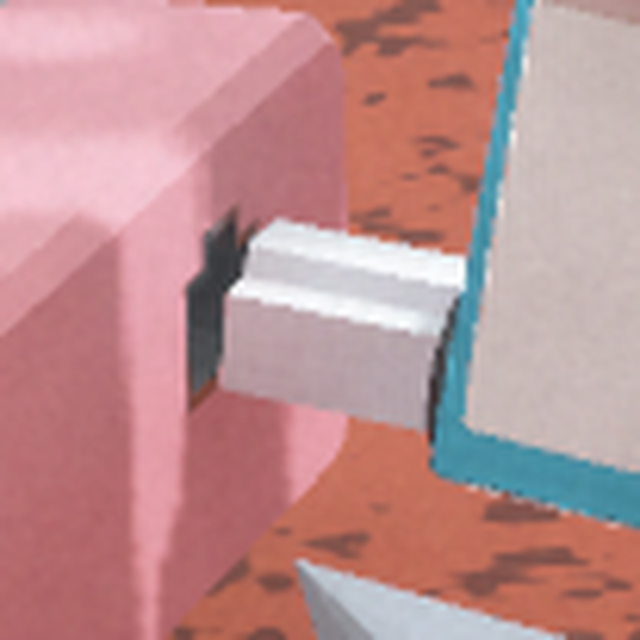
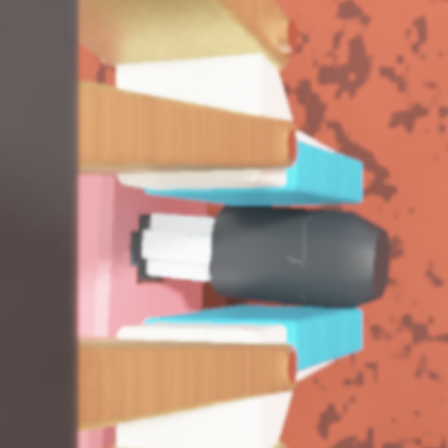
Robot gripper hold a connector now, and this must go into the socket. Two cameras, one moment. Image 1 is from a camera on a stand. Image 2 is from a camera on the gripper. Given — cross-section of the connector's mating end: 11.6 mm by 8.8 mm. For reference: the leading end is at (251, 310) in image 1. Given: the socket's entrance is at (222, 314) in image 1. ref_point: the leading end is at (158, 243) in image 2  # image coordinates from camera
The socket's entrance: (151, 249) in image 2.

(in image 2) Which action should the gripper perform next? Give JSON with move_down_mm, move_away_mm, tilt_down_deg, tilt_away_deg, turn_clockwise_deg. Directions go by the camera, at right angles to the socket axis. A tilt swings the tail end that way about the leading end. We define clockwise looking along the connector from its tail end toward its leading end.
{"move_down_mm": 1.1, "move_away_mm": 0.1, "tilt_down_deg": -1, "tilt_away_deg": -6, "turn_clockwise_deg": 0}
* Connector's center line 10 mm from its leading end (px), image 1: (397, 340)
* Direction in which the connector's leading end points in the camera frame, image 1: [-0.92, -0.21, 0.33]
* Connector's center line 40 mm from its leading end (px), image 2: (346, 261)
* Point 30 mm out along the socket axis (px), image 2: (281, 258)
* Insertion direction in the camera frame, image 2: [-0.86, -0.06, 0.51]
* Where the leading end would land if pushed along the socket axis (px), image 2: (151, 243)
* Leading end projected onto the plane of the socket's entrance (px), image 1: (228, 308)

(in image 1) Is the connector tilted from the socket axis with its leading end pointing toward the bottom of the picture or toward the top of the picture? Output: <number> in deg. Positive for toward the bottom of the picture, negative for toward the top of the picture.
-6

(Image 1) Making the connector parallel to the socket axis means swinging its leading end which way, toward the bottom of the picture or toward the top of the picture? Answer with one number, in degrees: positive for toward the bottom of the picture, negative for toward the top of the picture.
6
